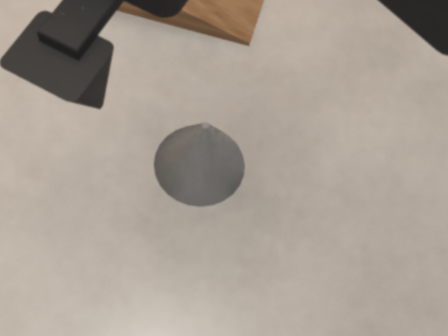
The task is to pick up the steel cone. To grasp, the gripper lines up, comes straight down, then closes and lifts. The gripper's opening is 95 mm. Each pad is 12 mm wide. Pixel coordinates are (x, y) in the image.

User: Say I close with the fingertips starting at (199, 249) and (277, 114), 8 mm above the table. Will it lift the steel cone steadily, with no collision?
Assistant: No.
